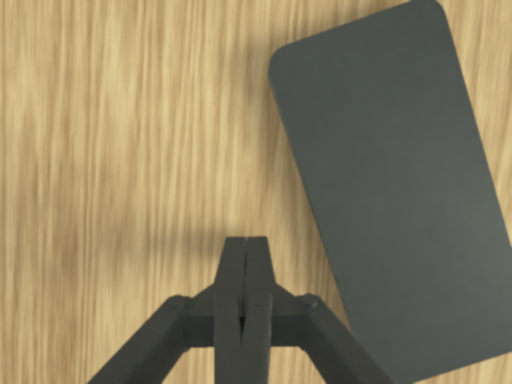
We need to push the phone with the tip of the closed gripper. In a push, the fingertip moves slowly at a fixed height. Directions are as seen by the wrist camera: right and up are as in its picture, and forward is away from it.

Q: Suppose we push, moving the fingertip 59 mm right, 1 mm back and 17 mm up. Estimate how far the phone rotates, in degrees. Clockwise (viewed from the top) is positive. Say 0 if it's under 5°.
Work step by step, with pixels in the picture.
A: The push goes from [246, 250] to [384, 210].
In the picture, it goes mostly right.
The center of mass is at [400, 202].
The push's line passes through the center of mass.
Pushing right, through the center of mass, slides it with almost no turn.
Answer: 0

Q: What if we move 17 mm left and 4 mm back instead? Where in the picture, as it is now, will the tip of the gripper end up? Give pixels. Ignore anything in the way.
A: [204, 251]

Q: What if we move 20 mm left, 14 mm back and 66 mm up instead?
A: [193, 83]
